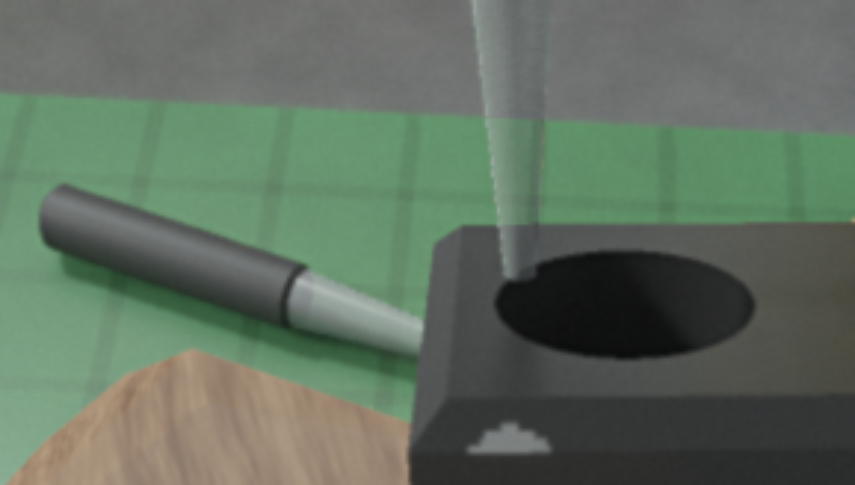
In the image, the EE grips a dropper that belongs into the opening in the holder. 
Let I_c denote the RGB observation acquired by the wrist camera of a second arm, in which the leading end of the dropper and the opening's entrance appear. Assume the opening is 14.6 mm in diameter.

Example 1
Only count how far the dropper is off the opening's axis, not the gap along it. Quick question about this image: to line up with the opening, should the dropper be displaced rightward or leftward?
It should be displaced rightward.

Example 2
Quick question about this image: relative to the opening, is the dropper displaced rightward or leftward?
It's displaced leftward.
